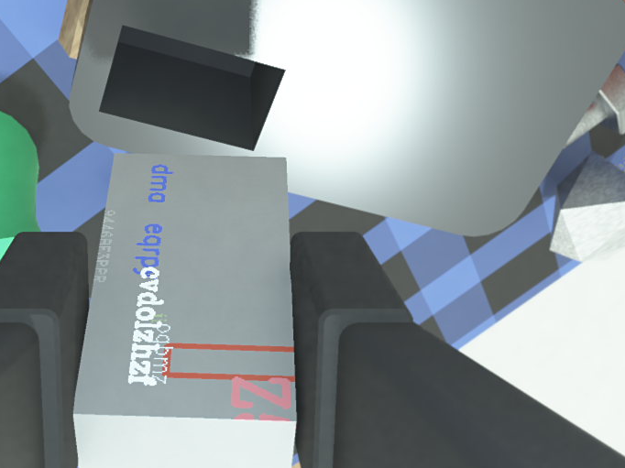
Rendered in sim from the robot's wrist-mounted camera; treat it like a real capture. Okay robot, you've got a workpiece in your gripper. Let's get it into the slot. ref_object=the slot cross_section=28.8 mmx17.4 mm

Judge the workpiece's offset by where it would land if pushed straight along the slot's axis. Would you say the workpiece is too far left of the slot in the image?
No

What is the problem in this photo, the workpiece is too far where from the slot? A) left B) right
B

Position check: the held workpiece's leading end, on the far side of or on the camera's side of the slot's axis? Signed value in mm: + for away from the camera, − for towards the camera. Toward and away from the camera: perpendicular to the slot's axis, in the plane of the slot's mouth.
1.9

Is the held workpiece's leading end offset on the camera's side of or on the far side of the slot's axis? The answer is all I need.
far side

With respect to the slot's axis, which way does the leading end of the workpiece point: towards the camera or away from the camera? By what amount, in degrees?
towards, 2°

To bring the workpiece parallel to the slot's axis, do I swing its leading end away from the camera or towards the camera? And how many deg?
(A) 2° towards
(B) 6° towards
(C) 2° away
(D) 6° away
C

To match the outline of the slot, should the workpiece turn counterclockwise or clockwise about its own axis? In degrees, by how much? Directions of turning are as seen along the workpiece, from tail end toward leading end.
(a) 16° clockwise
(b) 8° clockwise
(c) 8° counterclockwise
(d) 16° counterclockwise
a

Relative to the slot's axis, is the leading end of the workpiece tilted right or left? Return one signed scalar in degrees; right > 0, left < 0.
2

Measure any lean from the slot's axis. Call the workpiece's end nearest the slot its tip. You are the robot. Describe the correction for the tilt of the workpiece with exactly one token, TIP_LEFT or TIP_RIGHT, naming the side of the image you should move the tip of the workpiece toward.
TIP_LEFT
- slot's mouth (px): (190, 90)
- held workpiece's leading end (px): (199, 193)
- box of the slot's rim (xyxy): [98, 24, 286, 151]
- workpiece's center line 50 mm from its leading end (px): (184, 449)
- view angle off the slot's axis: 31°
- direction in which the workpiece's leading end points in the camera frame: [0.04, -0.69, 0.73]
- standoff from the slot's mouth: 27.1 mm
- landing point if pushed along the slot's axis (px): (201, 100)
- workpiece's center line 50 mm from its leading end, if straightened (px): (195, 441)
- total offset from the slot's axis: 2.7 mm
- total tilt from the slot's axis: 2°
